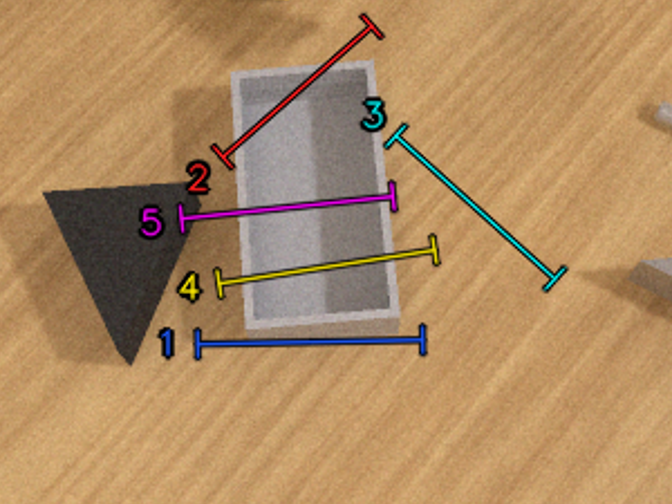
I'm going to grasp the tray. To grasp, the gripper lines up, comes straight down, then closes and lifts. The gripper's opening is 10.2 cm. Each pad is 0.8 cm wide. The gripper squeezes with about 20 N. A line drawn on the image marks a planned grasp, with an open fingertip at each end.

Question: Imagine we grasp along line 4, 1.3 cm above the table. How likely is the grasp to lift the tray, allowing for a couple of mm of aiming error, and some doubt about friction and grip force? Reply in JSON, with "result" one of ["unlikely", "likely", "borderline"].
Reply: {"result": "likely"}
